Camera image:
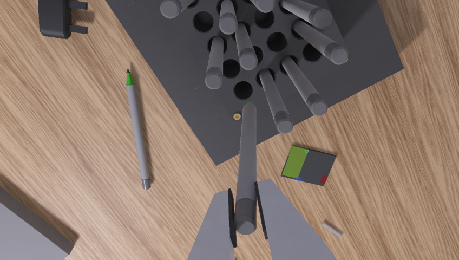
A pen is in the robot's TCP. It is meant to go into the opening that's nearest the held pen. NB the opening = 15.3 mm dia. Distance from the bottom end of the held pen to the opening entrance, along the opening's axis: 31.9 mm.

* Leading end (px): (249, 101)
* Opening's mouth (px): (243, 90)
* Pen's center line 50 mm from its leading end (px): (248, 131)
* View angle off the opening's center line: 17 degrees
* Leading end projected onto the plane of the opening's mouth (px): (247, 88)
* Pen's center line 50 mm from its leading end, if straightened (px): (254, 127)
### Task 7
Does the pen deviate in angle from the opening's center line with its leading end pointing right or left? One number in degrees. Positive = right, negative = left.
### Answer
+5
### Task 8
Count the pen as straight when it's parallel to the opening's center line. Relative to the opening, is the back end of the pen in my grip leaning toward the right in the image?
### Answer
No
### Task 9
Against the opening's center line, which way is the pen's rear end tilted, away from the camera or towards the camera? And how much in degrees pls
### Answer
Away, 3 degrees
